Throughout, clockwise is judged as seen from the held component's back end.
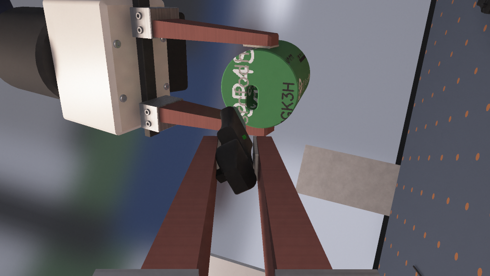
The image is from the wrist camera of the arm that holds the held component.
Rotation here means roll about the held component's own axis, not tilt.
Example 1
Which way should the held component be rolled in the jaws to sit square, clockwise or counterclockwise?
Clockwise

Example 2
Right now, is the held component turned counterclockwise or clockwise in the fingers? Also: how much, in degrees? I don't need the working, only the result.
Counterclockwise, 27 degrees
